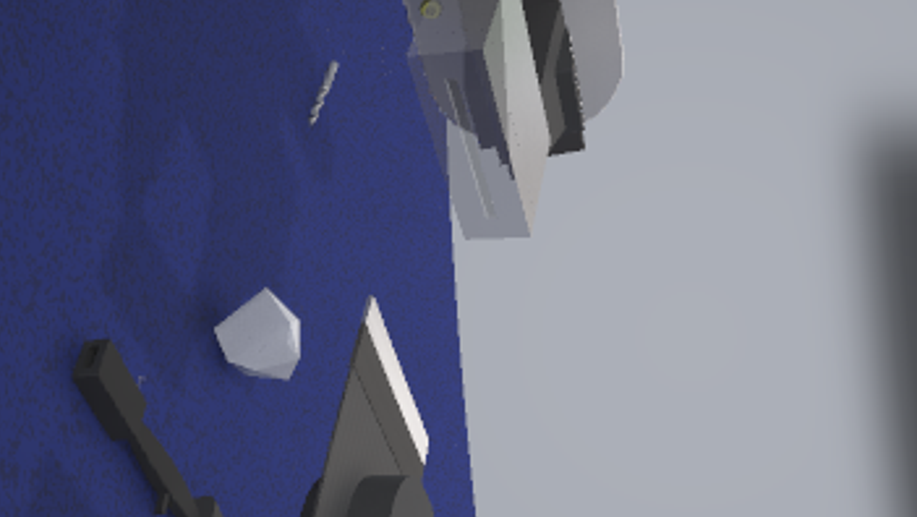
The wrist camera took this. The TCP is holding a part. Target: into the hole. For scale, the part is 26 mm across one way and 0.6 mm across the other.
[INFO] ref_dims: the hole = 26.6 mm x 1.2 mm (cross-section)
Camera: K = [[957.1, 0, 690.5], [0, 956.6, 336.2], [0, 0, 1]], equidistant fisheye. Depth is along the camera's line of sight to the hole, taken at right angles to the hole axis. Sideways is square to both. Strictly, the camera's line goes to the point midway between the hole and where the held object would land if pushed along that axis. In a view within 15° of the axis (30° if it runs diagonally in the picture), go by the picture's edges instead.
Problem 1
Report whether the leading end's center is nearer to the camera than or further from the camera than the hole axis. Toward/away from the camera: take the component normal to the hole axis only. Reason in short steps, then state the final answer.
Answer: Leading end at (400, 374), hole at (472, 153)
Gap along the axis ≈ 41.6 mm
Pushed straight in, it lands at (464, 140)
Its miss has a component of 9.7 px nearer to the camera
Scale that way ≈ 5.02 px/mm
Offset = 9.7 / 5.02 = 1.9 mm
So: nearer
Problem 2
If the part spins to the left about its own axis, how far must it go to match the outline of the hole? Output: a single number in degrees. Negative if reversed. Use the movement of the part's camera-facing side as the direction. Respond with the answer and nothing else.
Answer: +2
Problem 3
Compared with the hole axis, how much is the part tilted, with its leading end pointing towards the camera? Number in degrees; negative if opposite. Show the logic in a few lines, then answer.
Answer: Leading end at (400, 374)
10 mm back along its center line: (385, 442)
If it were straight, that would be at (382, 446)
The difference has a component of 4.1 px nearer to the camera
At about 4.33 px/mm, that's 4.1 / 4.33 = 0.9 mm
Its tail end leans asin(0.9 / 10) = 5° that way, so its leading end points further from the camera
So: -5
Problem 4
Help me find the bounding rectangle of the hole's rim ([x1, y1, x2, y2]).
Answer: [447, 80, 495, 217]
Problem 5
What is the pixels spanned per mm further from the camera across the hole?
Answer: 5.0
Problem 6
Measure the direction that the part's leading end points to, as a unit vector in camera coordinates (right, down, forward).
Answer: [-0.02, -0.73, 0.68]
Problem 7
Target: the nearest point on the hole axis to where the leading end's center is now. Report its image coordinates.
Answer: (411, 385)
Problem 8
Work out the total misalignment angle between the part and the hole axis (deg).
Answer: 6
